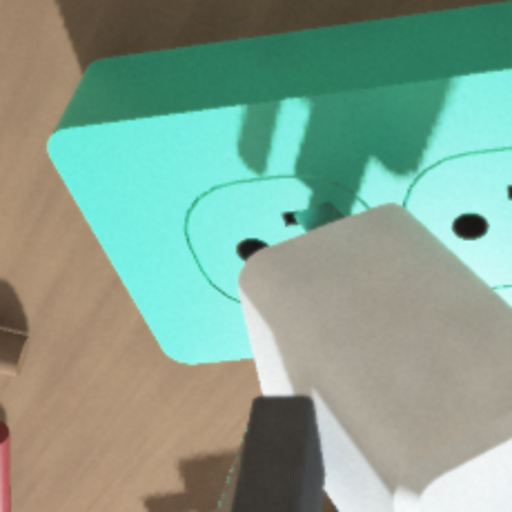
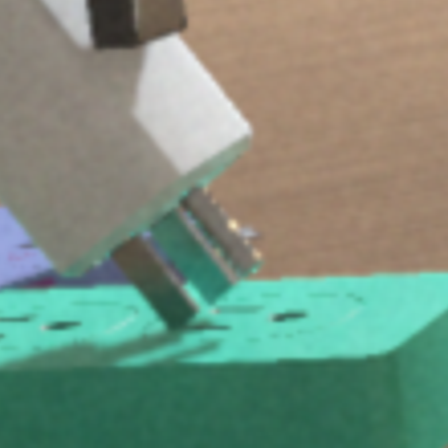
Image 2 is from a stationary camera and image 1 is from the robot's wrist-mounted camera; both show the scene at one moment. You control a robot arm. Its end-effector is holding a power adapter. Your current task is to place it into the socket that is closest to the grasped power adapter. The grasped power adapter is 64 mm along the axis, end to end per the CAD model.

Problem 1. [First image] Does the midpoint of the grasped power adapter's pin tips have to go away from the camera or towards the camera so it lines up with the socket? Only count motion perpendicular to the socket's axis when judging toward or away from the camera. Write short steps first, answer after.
The first image: leading end at (289, 251), socket at (287, 247)
The second image: leading end at (228, 291), socket at (253, 317)
Let g be the gap along the axis, d the offset away from the first image's camera, and s the offset to the right in the first image
s ≈ 0.4 mm
In the first image it looks 0.5 mm out along the axis: 0.69 g + 0.72 d = 0.5
In the second image it looks 4.4 mm out along the axis: 0.98 g + 0.14 d + 0.14 s = 4.4
Solving: g = 5.0 mm, d = -4.1 mm
Final answer: Away

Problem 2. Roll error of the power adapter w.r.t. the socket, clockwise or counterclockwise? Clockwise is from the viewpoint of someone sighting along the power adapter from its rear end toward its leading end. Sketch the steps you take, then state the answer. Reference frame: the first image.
Across its leading end, its midline runs from (242, 268) to (333, 234)
Matched to the socket, that would run from (244, 274) to (331, 228)
So it's rolled about 9° clockwise
Final answer: Clockwise

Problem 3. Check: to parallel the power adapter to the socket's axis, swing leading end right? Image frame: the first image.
Yes

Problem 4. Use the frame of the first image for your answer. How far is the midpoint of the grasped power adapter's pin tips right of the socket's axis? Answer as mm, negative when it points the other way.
0.4

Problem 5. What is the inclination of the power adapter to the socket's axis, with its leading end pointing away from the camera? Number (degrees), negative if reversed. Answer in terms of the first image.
16

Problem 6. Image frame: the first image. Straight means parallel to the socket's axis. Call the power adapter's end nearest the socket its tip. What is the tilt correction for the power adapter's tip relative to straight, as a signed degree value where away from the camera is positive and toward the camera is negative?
-16°
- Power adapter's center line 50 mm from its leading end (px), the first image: (450, 443)
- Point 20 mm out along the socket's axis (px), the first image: (270, 334)
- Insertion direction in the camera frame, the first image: [0.00, -0.71, 0.70]
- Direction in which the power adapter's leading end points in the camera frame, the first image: [-0.54, -0.53, 0.66]
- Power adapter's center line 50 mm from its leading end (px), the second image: (23, 35)
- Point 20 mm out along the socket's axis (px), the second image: (236, 192)
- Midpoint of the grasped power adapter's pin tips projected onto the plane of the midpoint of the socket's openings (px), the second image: (232, 323)
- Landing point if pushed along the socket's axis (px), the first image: (292, 230)
